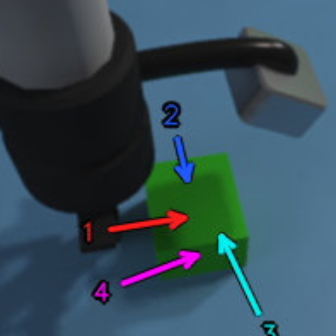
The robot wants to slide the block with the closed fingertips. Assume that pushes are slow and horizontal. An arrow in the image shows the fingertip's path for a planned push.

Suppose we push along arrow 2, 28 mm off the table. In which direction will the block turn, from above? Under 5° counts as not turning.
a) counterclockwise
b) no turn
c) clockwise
b
